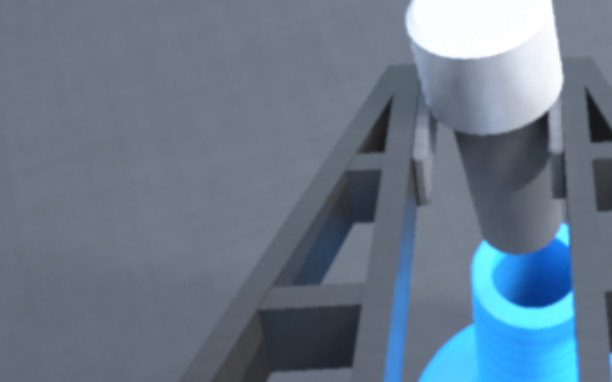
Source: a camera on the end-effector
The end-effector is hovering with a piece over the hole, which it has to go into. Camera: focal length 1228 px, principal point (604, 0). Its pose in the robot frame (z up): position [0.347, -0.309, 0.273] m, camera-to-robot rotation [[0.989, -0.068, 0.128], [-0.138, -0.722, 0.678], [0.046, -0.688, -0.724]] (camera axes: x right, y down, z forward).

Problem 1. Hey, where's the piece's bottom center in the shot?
(521, 222)
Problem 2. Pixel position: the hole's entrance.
(534, 269)
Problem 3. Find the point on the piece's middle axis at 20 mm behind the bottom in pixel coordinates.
(499, 112)
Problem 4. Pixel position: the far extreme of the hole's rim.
(534, 232)
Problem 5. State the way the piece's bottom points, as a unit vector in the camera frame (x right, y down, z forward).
[0.09, 0.77, 0.63]
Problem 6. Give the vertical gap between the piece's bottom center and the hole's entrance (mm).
16.8 mm
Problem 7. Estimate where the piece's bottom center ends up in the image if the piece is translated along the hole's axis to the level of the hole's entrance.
(521, 289)
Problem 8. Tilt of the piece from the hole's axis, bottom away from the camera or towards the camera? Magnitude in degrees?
towards, 7.5°
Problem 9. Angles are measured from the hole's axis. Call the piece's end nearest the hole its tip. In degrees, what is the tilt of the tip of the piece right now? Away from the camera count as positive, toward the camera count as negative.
-7.5°
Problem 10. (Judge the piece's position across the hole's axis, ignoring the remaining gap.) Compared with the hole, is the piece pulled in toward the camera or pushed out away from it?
Pulled in
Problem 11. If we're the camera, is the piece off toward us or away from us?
toward us
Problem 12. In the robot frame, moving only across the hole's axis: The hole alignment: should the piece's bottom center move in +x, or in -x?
+x
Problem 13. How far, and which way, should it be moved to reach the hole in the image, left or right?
1.8 mm right
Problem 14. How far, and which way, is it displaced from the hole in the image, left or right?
1.8 mm left
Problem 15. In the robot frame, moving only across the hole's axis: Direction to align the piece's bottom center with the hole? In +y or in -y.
+y
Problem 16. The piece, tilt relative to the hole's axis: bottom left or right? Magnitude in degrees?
right, 7.5°
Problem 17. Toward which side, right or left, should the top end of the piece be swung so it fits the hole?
right
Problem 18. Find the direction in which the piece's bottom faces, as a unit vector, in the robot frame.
[0.12, -0.14, -0.98]
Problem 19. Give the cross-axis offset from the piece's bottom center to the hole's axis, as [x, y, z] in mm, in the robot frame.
[2.0, 2.9, 0.0]
